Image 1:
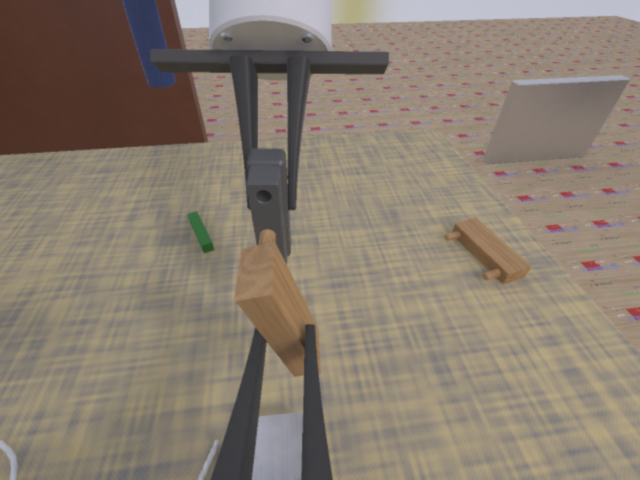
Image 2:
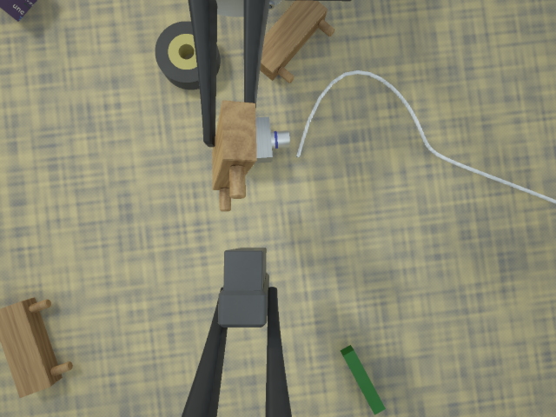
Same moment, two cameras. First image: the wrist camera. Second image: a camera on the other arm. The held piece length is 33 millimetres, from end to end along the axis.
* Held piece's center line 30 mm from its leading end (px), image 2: (229, 137)
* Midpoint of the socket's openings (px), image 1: (268, 235)
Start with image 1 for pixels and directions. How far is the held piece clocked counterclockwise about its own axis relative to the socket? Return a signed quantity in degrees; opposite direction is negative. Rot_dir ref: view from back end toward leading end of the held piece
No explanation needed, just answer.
+15
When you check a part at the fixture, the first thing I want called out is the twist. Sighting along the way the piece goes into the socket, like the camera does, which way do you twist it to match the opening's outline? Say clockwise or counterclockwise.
clockwise
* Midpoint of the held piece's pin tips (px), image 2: (230, 205)
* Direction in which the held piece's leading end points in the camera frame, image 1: [-0.05, -0.73, 0.68]
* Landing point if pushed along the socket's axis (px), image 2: (229, 248)
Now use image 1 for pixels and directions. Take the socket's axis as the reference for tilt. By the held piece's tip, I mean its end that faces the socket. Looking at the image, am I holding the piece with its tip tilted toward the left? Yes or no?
Yes
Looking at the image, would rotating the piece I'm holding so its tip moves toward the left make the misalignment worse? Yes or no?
Yes
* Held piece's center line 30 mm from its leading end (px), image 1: (285, 336)
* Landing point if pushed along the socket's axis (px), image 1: (288, 238)
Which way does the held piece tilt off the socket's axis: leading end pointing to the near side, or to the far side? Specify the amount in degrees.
0 degrees
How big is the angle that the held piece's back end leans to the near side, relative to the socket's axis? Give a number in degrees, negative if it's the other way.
0
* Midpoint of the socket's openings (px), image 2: (250, 248)
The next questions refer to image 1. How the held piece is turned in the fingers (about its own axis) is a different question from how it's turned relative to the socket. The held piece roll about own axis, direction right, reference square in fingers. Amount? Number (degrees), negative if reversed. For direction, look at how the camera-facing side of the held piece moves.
-15
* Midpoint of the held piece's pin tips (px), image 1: (286, 270)
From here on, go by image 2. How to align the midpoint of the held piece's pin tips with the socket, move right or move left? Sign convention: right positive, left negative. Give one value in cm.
+0.85
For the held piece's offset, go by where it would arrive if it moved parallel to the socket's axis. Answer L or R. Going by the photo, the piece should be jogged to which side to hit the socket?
R
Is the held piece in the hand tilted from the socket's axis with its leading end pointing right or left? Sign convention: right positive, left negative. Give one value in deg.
+2
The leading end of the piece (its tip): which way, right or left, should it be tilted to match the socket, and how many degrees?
Left, 2°
